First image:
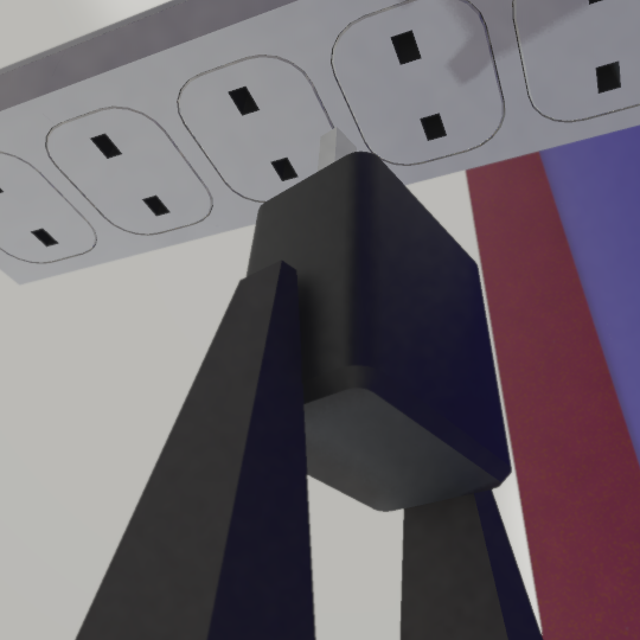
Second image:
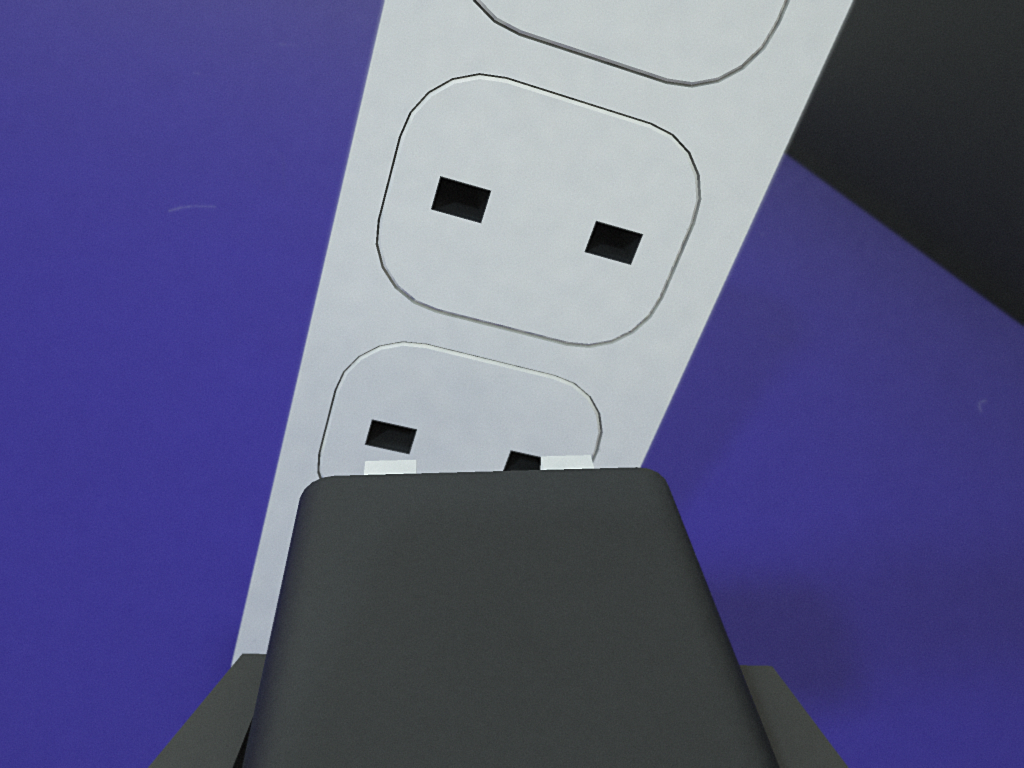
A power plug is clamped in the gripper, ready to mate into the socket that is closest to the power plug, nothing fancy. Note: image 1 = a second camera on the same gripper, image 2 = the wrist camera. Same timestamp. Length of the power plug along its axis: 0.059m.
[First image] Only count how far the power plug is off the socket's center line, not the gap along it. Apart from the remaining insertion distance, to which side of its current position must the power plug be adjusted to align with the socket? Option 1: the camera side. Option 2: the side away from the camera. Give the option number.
1
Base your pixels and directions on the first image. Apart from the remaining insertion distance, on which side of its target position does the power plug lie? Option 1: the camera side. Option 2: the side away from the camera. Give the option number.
2
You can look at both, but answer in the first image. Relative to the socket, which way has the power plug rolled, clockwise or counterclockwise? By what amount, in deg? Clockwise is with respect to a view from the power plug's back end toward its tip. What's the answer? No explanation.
counterclockwise, 16°
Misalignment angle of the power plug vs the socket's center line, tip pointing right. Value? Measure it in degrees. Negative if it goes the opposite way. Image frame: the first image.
0
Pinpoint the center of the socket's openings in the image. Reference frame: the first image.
(420, 89)
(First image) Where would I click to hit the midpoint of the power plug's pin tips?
(371, 174)
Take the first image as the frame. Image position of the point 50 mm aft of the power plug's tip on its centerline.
(373, 402)
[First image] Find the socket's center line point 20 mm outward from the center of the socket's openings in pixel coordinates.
(426, 146)
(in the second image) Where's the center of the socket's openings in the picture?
(460, 452)
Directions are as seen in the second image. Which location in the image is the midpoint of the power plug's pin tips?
(478, 468)
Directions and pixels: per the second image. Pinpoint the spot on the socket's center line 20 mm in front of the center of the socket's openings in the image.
(464, 533)
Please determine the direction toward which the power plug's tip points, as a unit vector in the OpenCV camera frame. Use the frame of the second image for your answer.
[-0.08, -0.49, 0.87]
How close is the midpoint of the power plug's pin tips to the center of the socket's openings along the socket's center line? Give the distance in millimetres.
22.2 mm
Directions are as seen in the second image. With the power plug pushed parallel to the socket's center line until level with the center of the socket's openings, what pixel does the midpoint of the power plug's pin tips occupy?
(471, 383)
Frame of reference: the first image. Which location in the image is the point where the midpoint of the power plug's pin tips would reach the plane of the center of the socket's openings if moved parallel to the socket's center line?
(371, 111)
